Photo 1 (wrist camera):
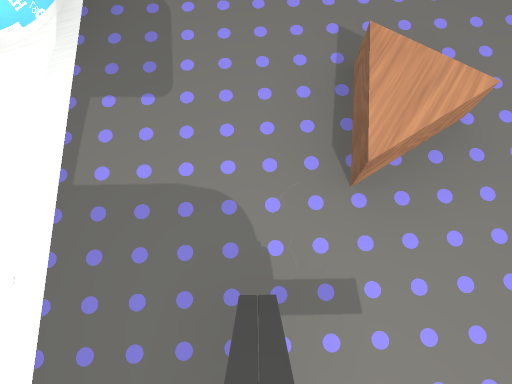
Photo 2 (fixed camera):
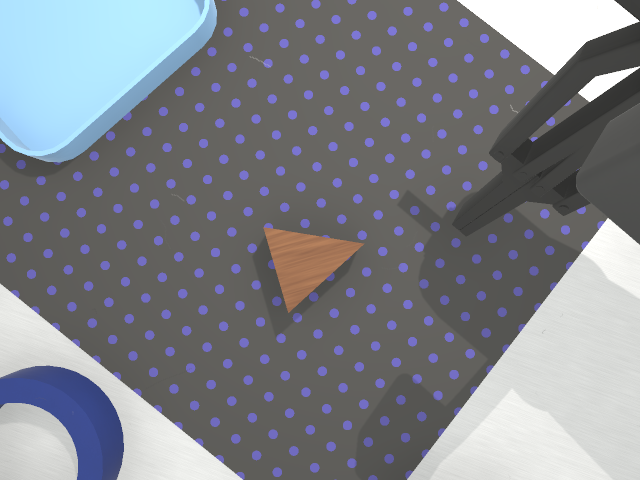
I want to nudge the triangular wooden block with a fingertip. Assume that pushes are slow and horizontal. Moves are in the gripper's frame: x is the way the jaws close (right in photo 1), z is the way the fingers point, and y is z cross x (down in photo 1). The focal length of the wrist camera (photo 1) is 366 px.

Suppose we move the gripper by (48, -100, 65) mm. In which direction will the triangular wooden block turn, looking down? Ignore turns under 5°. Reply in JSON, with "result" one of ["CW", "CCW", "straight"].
{"result": "CW"}

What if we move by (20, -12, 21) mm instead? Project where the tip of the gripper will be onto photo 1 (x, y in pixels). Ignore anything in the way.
(313, 261)
